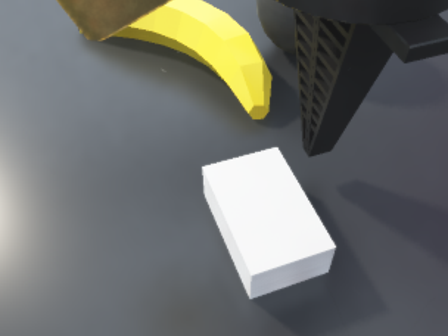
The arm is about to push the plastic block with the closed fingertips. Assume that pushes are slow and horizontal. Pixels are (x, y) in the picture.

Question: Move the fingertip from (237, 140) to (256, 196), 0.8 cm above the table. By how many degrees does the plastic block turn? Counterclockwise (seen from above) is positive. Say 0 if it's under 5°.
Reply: 0
